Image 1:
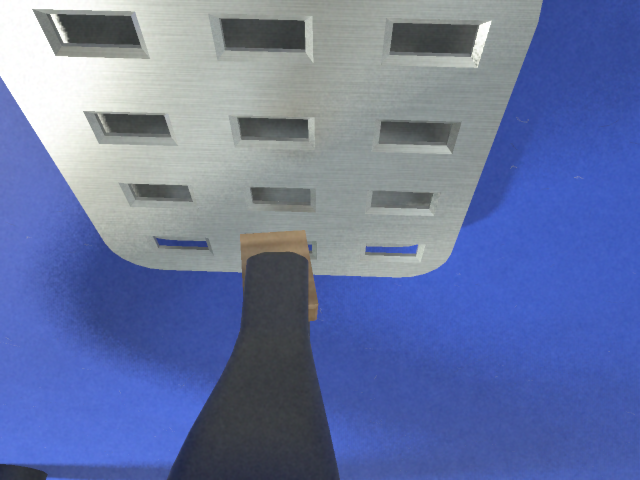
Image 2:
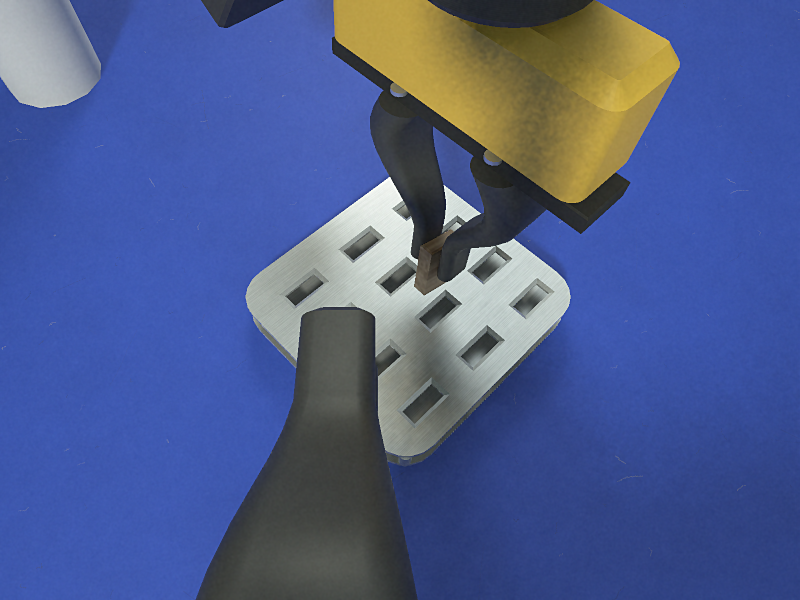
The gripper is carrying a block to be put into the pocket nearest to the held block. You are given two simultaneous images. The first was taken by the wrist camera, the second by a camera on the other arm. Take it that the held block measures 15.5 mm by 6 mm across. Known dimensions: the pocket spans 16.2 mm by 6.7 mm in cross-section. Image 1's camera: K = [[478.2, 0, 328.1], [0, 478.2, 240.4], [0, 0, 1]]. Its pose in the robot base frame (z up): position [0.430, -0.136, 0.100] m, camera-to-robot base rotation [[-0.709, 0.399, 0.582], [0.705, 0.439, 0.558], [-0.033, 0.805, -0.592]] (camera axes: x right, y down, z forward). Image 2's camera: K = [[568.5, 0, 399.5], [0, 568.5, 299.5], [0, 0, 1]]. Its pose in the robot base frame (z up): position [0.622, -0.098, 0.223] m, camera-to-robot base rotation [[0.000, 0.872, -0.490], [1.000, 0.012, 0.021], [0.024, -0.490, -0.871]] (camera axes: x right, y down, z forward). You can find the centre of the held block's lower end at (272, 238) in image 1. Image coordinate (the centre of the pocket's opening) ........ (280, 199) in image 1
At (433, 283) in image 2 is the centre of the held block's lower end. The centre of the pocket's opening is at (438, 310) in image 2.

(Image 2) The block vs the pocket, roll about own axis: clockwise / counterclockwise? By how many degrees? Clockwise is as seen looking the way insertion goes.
clockwise, 4.5°

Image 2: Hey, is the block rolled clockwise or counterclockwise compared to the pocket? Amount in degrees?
clockwise, 4.5°

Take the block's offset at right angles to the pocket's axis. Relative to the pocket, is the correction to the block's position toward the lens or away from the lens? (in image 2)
Toward the lens

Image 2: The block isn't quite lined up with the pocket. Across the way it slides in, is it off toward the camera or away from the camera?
away

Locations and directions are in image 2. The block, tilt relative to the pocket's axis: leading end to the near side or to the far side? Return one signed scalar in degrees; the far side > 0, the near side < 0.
-12.4

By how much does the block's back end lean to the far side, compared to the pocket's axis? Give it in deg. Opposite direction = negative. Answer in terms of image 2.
+12.4

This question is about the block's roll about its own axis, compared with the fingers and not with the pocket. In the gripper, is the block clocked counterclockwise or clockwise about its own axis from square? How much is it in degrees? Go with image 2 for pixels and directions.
clockwise, 5.1°
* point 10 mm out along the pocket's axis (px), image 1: (276, 228)
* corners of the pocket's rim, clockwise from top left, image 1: (249, 190), (309, 192), (310, 208), (252, 206)
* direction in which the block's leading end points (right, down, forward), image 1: [-0.16, -0.73, 0.66]
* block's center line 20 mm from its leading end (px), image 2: (440, 246)
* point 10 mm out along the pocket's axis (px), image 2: (440, 298)
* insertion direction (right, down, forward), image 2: [-0.02, 0.49, 0.87]
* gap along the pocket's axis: 17 mm
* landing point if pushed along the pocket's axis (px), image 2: (430, 303)
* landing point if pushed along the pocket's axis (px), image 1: (279, 188)

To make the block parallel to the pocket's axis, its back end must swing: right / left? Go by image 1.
left

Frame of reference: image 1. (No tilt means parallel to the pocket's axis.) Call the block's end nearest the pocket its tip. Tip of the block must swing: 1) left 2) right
2
